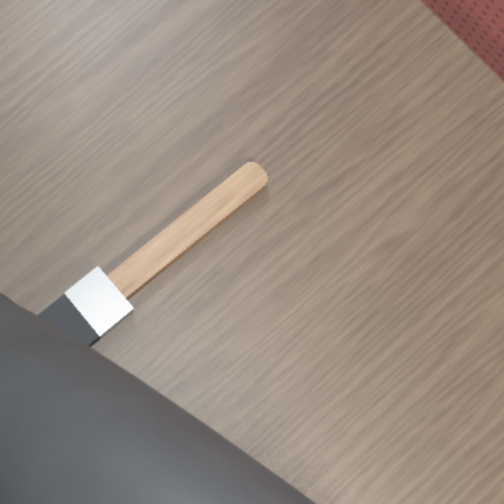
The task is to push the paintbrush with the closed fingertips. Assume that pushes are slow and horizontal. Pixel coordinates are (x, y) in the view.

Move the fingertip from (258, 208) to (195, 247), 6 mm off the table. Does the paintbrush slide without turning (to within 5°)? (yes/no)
yes
